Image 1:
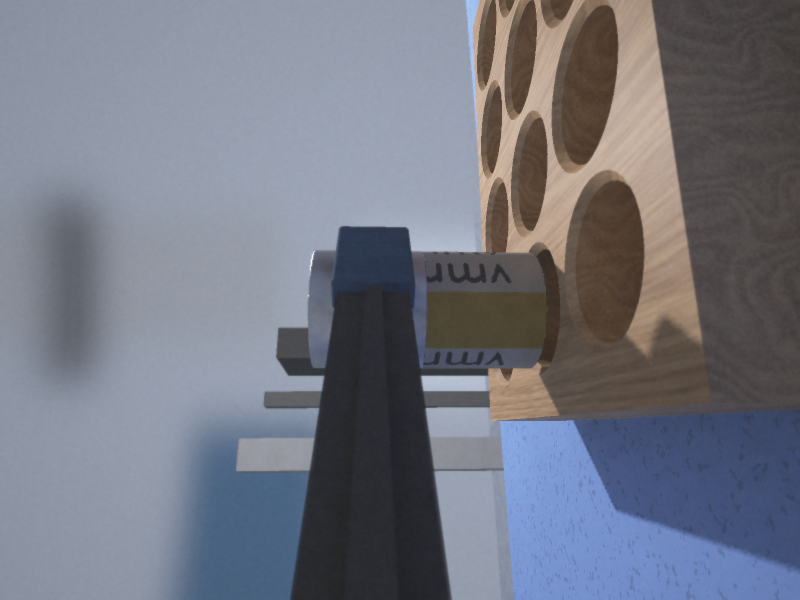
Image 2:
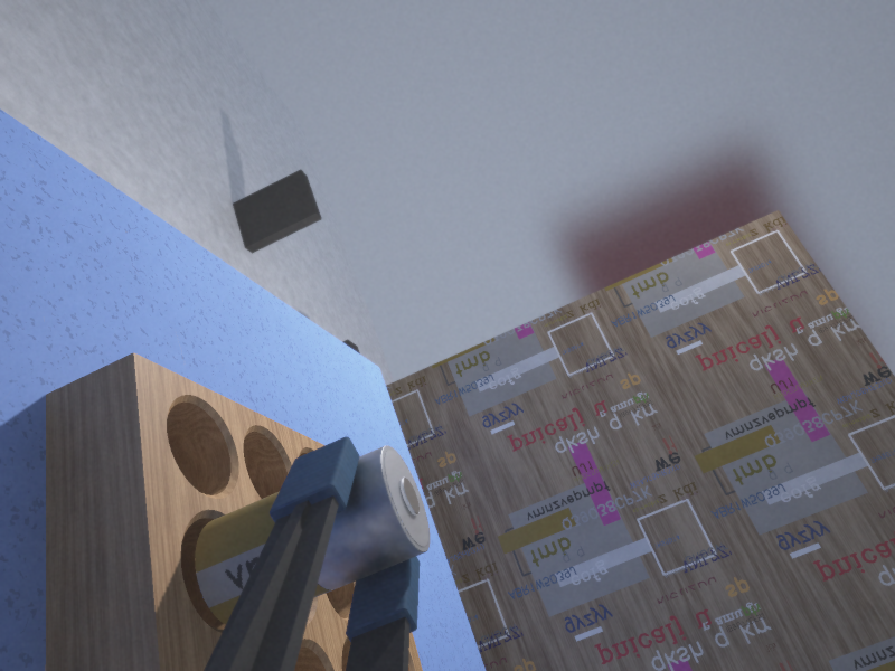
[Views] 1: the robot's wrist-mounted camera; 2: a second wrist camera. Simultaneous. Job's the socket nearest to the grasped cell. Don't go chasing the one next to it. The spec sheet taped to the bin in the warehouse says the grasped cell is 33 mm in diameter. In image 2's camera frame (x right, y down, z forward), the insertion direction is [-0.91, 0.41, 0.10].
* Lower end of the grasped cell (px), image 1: (528, 310)
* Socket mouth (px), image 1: (536, 308)
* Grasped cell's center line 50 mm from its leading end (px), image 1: (353, 309)
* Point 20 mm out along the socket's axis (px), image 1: (468, 307)
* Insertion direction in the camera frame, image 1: [1.00, 0.01, 0.05]
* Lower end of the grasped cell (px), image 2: (229, 571)
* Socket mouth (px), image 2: (222, 569)
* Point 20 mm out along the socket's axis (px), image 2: (278, 545)
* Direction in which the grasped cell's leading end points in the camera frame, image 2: [-0.91, 0.41, 0.10]
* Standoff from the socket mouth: 2.9 mm
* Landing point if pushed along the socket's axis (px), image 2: (221, 575)
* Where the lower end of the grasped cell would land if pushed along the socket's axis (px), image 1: (539, 310)

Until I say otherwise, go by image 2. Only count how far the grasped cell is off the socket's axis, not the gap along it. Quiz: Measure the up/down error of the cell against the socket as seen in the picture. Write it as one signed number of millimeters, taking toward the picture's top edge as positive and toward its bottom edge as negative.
-1.5 mm

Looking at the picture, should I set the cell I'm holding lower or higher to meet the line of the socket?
higher

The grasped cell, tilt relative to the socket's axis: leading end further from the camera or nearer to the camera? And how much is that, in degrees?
0°

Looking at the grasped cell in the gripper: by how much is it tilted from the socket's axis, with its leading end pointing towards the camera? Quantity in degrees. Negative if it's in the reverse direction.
0

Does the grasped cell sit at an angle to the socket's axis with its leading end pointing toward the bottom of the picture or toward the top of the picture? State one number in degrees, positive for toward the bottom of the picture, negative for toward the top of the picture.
0

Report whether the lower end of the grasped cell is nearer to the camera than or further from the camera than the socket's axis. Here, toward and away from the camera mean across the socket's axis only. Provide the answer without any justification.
Nearer
